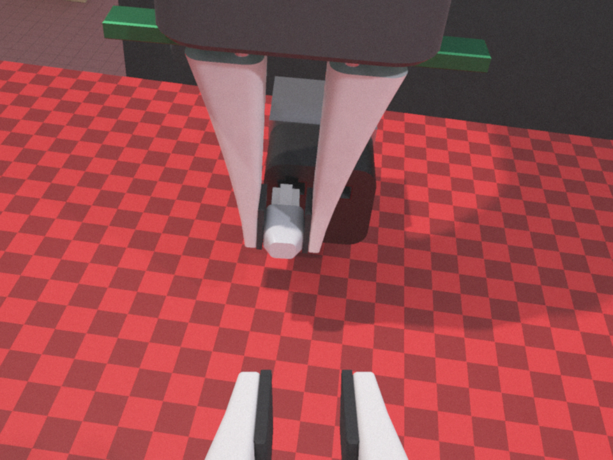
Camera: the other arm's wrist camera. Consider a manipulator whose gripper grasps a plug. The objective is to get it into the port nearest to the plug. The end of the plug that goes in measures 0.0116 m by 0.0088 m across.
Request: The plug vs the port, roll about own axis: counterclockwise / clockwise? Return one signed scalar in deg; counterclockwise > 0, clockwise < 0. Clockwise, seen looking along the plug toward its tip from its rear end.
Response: 0
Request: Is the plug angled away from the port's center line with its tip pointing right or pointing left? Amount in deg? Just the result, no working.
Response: Left, 1°
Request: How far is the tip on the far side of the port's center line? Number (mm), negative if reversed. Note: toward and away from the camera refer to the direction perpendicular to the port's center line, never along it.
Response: 0.0
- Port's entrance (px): (291, 187)
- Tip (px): (285, 193)
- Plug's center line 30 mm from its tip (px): (283, 240)
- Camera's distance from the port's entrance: 29.4 cm
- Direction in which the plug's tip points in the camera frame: [0.01, -0.66, 0.75]
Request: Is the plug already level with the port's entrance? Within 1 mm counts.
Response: No
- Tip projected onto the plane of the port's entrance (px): (286, 187)
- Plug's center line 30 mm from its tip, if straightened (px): (281, 239)
